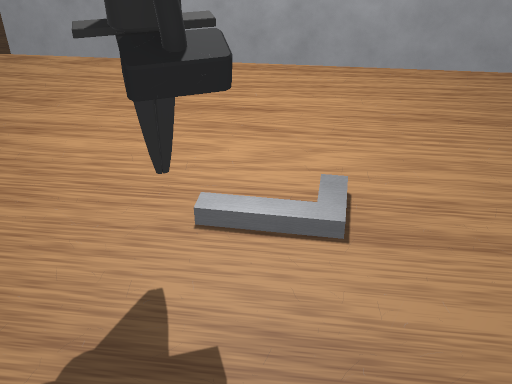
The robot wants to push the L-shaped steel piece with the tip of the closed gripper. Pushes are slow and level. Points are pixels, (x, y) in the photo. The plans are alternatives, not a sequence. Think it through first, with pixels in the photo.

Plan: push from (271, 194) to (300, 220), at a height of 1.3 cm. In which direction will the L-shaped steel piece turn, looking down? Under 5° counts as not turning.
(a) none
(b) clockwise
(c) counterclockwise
Center of mass: (287, 209)
Looking along the push, its line passes 0.2 cm right of the center of mass.
The fingertip meets that side 39° from head-on, so it slides along it, and the force ends up right of the center of mass.
That turns it counterclockwise.
Answer: c

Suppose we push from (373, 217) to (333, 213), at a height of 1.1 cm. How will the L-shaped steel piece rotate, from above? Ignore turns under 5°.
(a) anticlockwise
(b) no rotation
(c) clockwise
Center of mass: (287, 209)
Looking along the push, its line passes 0.2 cm left of the center of mass.
That leaves almost no lever to turn it.
Answer: b

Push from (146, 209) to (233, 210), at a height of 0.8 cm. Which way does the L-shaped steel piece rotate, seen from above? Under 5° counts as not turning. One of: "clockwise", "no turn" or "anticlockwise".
Center of mass: (287, 209)
The line of the push goes through the center of mass.
That leaves almost no lever to turn it.
Answer: no turn

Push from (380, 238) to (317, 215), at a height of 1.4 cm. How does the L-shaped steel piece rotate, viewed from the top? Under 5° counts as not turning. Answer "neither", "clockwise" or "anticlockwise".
Center of mass: (287, 209)
Looking along the push, its line passes 0.1 cm right of the center of mass.
That leaves almost no lever to turn it.
Answer: neither

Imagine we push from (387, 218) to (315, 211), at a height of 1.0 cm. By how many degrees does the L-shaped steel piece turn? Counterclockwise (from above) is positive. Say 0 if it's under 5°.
Center of mass: (287, 209)
Looking along the push, its line passes 0.1 cm right of the center of mass.
That leaves almost no lever to turn it.
Answer: 0
